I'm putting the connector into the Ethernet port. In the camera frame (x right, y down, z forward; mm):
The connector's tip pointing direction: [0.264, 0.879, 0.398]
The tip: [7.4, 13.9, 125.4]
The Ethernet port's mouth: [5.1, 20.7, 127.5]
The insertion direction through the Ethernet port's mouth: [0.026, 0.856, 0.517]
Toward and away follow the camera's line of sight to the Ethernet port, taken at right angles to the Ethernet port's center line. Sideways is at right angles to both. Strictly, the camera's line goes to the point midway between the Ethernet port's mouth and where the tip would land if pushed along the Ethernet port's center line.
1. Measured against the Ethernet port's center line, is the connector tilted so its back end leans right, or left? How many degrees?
left, 14°

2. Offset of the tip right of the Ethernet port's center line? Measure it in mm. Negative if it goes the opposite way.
2

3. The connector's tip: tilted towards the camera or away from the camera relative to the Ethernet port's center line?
towards

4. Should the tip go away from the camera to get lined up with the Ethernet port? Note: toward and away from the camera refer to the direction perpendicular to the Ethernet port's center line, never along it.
no
